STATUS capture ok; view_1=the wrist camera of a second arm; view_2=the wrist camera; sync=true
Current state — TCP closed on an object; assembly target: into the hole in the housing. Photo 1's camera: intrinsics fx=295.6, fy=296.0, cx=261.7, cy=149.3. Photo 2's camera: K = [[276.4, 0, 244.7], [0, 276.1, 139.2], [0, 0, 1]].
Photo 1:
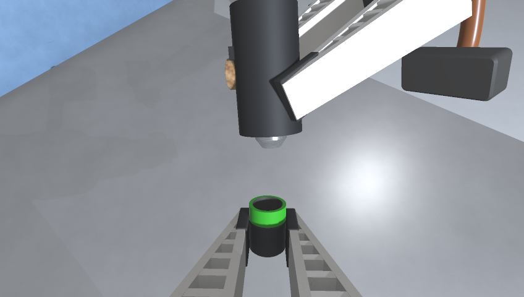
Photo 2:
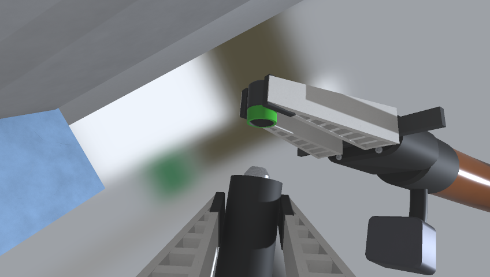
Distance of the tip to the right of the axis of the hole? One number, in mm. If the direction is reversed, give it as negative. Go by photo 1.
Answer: 1.6

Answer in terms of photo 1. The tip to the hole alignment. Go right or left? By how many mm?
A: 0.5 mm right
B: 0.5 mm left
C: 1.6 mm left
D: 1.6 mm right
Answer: C

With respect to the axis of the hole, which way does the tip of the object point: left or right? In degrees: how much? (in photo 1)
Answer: right, 4 degrees

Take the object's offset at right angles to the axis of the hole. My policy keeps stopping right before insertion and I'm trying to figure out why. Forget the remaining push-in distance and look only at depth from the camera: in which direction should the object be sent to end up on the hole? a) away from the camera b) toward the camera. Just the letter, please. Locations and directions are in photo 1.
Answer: b

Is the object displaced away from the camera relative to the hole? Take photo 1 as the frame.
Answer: Yes

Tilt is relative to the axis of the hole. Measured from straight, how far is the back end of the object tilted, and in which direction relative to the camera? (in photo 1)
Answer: 5°, away from the camera

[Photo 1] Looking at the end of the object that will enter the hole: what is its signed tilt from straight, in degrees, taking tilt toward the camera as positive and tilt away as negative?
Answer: 5°
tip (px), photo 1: [271, 146]
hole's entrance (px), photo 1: [267, 203]
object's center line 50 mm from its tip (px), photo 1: [264, 29]
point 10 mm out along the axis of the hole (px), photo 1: [267, 183]
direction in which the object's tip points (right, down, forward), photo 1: [0.06, 0.98, 0.20]
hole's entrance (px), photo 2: [261, 123]
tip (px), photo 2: [258, 168]
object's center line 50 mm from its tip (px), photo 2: [244, 265]
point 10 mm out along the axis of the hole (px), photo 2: [261, 139]
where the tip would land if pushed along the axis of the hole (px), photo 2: [259, 121]
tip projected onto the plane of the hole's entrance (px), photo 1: [271, 201]

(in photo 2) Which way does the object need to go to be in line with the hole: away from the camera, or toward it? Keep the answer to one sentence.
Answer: It needs to go away from the camera.
